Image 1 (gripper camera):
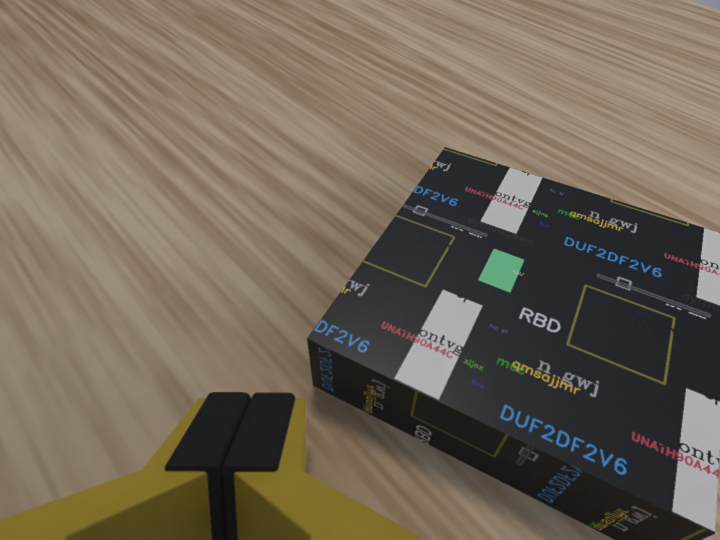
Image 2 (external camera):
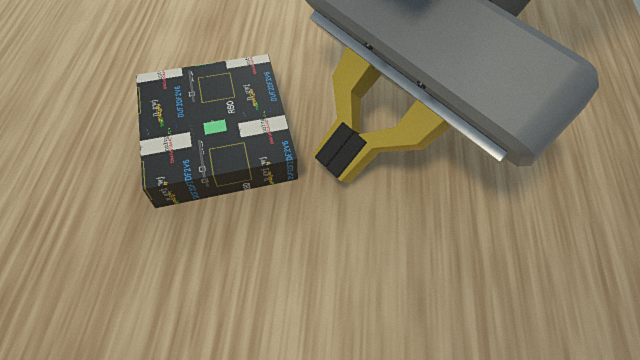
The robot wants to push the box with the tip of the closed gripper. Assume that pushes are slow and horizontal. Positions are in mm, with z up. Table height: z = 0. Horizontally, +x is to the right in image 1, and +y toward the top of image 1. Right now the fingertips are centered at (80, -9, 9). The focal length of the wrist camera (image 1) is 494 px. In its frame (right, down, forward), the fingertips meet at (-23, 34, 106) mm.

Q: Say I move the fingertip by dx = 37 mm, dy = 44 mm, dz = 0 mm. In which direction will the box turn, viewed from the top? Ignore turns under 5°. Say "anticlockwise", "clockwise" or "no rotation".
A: clockwise

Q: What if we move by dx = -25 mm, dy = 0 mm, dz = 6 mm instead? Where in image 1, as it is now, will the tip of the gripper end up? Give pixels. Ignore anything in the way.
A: (126, 416)

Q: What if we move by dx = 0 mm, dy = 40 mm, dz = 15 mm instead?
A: (267, 245)
